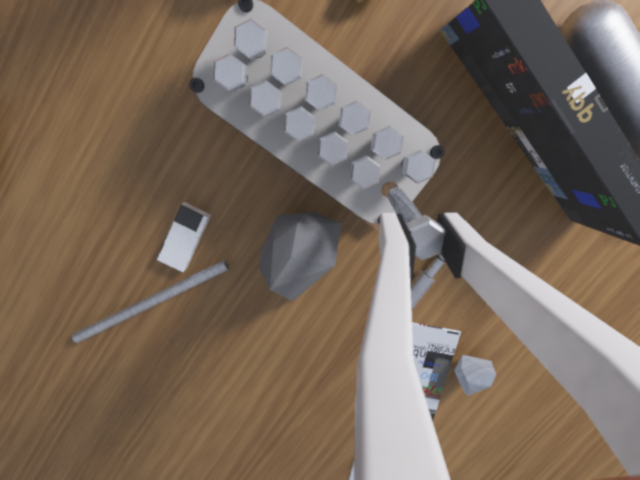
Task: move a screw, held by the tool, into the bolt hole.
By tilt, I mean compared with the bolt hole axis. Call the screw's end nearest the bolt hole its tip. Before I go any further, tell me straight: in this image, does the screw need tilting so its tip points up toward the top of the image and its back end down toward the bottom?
No
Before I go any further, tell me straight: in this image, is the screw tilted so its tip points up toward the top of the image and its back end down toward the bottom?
Yes
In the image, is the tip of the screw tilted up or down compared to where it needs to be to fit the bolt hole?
up
